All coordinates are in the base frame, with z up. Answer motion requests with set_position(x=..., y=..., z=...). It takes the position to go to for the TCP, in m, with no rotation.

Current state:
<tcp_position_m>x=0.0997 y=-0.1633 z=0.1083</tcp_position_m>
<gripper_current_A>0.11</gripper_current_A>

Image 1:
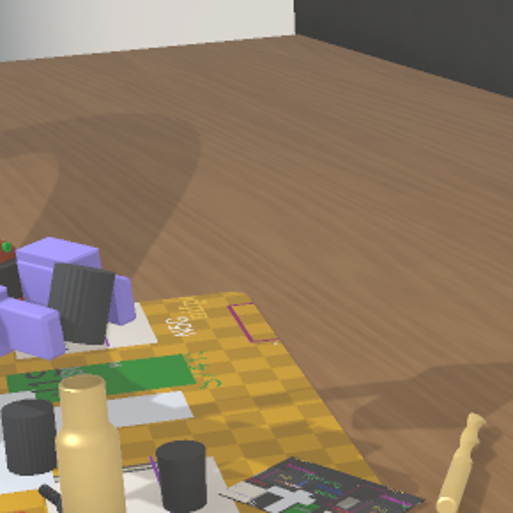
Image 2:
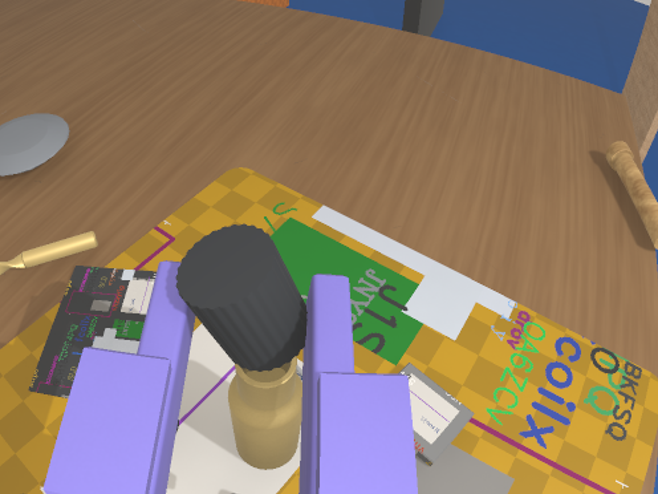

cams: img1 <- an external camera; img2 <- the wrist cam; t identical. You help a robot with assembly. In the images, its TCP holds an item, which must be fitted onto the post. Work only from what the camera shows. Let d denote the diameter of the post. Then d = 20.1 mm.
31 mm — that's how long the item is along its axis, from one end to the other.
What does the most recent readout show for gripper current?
0.11 A
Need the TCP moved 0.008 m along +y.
set_position(x=0.0997, y=-0.1553, z=0.1083)
